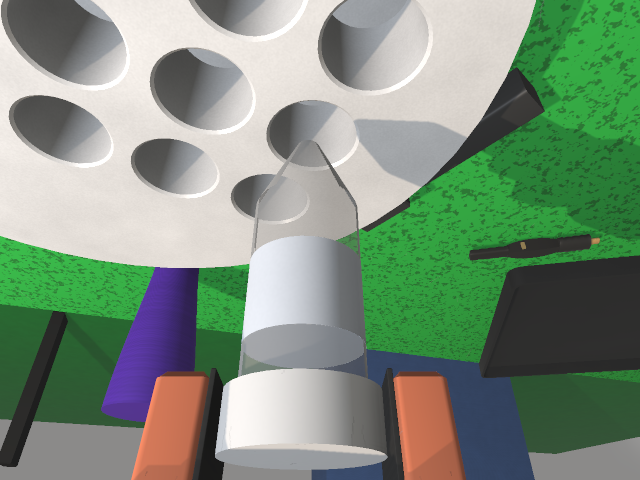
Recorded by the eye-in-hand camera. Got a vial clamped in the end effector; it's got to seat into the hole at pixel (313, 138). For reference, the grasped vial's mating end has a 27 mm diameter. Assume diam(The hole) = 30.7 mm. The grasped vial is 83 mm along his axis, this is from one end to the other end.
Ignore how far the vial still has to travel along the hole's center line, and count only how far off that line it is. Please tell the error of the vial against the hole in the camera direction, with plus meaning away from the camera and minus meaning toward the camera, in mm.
-14.5 mm
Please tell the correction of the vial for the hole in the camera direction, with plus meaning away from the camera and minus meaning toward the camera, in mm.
+14.5 mm
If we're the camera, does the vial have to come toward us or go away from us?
away from us
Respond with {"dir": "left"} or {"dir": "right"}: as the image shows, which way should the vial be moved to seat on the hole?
{"dir": "right"}
